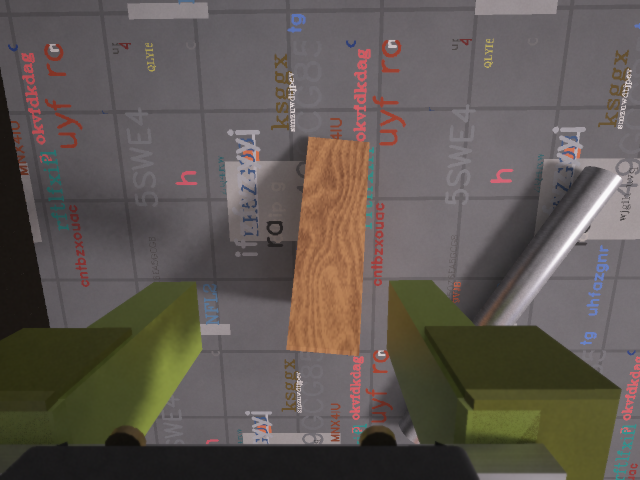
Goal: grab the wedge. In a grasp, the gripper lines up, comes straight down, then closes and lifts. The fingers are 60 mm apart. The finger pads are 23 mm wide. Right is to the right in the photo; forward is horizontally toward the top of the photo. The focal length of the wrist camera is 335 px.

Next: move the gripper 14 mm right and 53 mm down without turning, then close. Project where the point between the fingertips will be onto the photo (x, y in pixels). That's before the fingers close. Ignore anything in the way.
(331, 265)

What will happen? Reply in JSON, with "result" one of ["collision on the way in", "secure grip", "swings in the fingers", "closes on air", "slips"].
{"result": "secure grip"}

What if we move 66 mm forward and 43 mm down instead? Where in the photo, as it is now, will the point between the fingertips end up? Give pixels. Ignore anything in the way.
(300, 116)

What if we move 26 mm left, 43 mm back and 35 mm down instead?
(244, 369)

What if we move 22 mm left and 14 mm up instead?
(210, 334)

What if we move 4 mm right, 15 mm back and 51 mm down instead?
(311, 297)

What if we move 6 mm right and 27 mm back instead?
(312, 388)

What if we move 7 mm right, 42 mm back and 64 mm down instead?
(319, 335)

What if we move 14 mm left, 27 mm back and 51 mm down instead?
(274, 320)
